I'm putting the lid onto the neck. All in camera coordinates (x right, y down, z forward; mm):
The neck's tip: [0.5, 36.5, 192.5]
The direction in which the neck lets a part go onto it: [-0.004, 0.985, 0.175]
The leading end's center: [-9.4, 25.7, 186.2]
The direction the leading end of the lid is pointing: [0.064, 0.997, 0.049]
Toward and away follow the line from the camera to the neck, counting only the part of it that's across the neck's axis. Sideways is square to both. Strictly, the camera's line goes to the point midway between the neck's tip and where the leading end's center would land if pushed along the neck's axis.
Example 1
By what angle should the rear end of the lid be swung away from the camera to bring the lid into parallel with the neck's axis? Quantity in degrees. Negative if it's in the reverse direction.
-7

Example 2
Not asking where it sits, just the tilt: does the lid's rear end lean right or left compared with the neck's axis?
left

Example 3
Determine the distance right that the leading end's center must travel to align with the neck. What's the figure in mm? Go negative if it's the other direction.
+10.1

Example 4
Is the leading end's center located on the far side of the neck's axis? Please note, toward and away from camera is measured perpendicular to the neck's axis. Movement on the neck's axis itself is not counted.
no
